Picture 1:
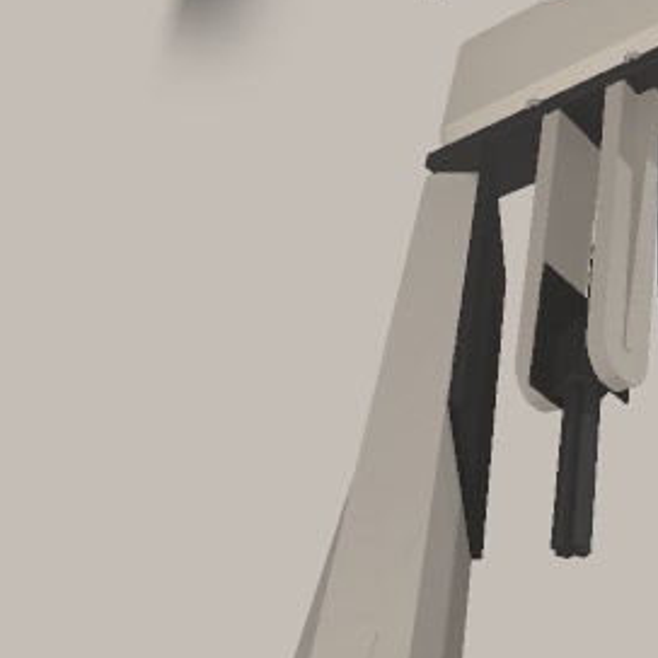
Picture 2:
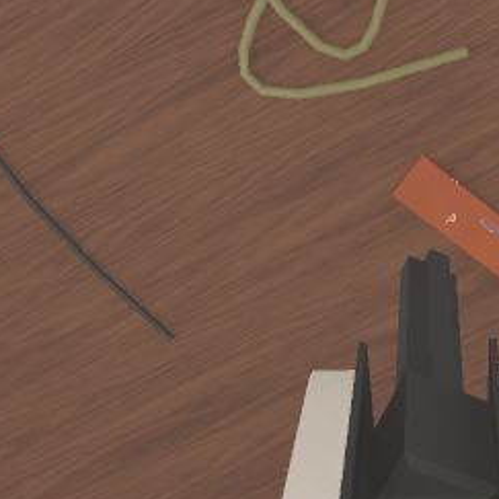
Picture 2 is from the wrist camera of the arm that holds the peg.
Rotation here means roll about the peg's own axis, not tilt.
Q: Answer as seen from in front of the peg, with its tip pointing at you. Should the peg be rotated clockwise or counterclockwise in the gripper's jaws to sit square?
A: clockwise

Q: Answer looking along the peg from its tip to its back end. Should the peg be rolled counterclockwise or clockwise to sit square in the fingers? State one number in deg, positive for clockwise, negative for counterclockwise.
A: 27

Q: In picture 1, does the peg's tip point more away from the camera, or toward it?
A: toward

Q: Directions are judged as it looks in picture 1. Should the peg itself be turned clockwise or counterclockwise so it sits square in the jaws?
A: clockwise

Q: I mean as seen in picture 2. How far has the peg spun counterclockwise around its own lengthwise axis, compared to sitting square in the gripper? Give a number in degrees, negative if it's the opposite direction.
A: -27
